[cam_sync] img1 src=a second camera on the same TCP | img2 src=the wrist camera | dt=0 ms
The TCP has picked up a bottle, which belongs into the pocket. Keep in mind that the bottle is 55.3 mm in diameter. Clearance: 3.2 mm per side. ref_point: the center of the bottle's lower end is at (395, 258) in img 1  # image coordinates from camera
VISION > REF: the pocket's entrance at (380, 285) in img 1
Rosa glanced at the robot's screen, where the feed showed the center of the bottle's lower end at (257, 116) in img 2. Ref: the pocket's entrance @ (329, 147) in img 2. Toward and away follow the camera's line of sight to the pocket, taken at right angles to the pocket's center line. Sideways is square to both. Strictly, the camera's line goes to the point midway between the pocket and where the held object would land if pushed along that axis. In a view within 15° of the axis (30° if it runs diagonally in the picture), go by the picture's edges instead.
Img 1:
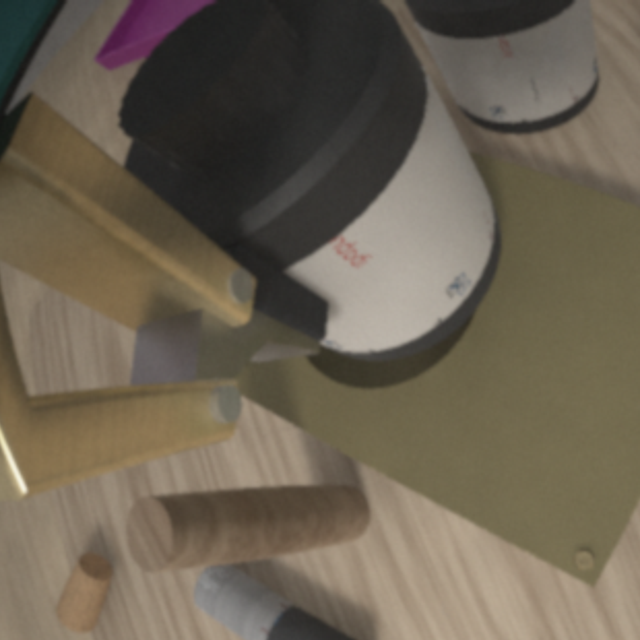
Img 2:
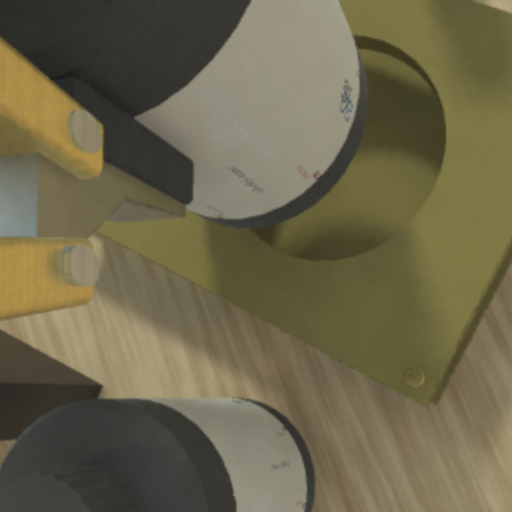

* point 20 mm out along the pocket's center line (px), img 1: (347, 260)
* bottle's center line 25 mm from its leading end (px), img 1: (350, 212)
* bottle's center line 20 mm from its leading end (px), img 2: (215, 68)
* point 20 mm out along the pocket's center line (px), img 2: (303, 106)
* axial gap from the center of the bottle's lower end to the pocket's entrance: 17 mm
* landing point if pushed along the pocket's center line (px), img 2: (286, 149)
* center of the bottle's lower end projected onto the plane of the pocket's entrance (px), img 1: (420, 281)
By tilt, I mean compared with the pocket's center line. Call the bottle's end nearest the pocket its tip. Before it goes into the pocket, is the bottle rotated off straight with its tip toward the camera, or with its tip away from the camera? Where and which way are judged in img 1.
It's rotated with its tip toward the camera.
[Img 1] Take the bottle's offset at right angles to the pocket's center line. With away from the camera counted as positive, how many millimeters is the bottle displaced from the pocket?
-9 mm
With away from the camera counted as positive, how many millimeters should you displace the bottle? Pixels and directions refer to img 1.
9 mm
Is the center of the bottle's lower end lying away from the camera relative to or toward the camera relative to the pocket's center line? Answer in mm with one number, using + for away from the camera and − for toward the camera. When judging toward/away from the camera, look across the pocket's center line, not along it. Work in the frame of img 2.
+8
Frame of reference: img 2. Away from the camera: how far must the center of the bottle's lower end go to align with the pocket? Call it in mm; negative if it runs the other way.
-8
